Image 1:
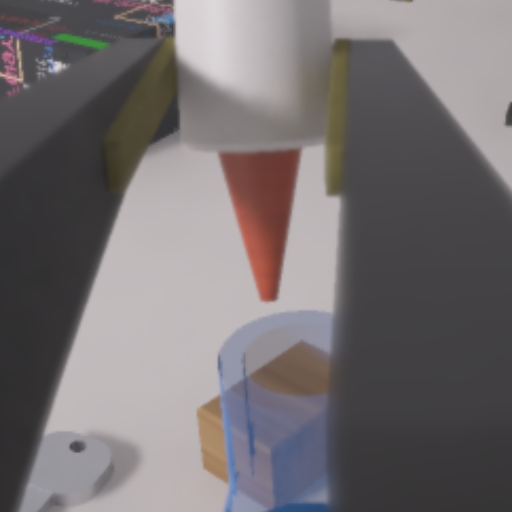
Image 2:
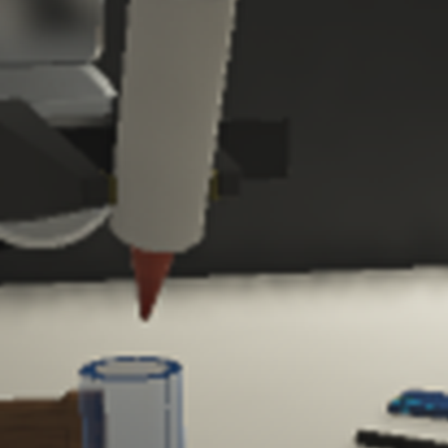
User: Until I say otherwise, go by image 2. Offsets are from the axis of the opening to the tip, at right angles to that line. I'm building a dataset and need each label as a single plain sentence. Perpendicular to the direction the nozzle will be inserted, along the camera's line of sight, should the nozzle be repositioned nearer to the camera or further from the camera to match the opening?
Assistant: It should be repositioned nearer to the camera.
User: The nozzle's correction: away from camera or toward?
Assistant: Toward the camera.
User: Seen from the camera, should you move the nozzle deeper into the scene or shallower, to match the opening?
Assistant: Shallower
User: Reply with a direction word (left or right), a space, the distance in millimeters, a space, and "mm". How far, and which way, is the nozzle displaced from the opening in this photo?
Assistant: right 3.6 mm
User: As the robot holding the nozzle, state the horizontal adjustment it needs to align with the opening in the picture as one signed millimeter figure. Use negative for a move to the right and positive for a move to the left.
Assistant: +3.6 mm
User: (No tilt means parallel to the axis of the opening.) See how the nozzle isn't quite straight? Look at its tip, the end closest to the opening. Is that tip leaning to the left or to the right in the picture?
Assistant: Left
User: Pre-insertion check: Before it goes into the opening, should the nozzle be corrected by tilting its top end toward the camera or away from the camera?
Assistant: Its top end should be tilted 18° away from the camera.
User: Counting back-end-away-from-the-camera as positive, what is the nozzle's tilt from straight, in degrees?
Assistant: -18 degrees
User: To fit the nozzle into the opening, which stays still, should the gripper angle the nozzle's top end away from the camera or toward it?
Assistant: Angle the top end 18 degrees away from the camera.
